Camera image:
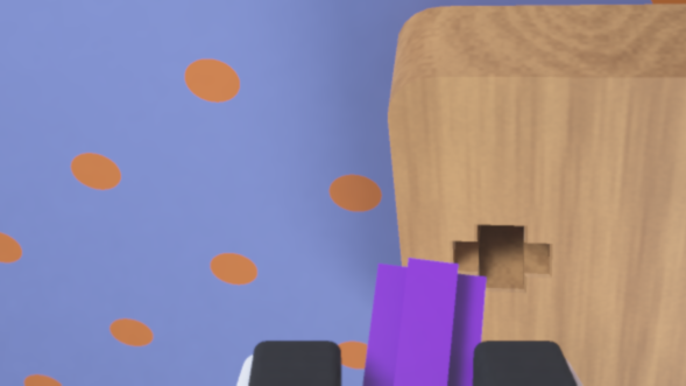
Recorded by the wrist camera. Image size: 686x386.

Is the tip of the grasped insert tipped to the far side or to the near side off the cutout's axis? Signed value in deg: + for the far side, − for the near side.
-22

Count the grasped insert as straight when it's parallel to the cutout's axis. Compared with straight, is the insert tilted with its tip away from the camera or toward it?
It's tilted with its tip toward the camera.

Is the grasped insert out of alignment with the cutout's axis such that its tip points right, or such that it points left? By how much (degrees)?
right, 3°

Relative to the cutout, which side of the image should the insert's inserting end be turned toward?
Left

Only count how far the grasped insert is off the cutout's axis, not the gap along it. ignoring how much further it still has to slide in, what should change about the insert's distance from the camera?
make it farther

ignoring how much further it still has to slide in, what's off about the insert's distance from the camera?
it's too close

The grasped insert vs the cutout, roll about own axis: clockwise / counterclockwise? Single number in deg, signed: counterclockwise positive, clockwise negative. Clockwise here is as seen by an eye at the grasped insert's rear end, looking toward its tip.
-7

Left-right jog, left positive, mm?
-8.0 mm

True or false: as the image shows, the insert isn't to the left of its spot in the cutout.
False

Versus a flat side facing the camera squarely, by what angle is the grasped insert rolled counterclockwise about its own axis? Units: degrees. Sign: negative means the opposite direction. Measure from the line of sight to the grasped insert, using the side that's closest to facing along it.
-1
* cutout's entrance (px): x=500, y=259
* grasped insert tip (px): x=431, y=277
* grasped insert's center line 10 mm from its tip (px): x=421, y=371
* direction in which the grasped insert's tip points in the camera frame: [0.14, -0.88, 0.46]
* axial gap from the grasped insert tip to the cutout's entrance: 16.4 mm
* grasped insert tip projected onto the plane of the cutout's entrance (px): x=439, y=170
